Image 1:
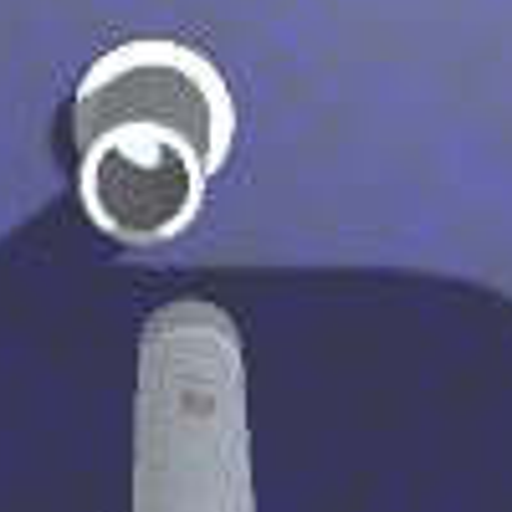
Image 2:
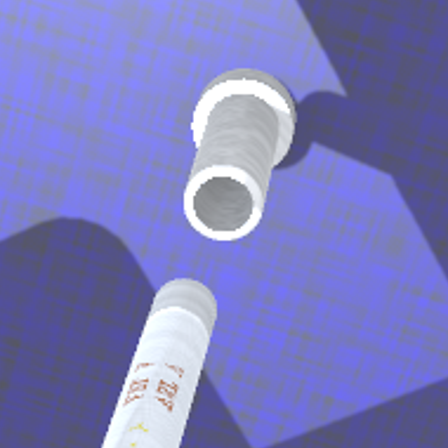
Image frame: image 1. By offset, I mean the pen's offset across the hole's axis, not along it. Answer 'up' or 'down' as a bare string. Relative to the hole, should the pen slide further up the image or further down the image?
up
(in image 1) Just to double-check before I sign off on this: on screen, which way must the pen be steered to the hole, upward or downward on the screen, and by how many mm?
Upward, 3 mm
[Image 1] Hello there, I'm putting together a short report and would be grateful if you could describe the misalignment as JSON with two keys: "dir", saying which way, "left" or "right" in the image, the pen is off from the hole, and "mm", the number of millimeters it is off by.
{"dir": "right", "mm": 5}
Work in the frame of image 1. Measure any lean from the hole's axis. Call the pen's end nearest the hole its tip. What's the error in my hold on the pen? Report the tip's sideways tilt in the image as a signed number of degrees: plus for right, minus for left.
-2°
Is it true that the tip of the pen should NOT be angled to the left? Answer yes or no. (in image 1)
yes
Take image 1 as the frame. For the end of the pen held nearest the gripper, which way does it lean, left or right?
right
